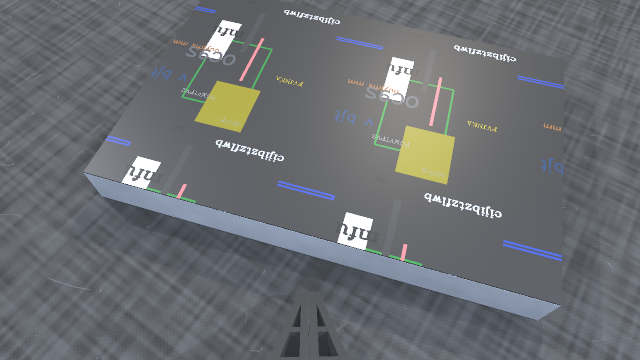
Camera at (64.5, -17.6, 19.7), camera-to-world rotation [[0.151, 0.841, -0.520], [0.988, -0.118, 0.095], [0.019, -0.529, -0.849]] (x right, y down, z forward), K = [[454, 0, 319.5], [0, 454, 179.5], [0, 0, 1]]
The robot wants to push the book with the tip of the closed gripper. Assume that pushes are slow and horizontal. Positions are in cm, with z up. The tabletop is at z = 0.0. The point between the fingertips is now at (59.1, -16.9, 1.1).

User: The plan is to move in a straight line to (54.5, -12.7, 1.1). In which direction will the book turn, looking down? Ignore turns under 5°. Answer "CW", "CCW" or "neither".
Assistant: CCW

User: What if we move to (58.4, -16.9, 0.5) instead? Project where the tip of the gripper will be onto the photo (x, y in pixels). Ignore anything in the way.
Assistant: (305, 293)

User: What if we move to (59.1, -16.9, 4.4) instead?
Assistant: (308, 277)

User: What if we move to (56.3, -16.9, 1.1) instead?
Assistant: (300, 244)

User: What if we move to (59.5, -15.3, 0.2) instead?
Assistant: (347, 314)
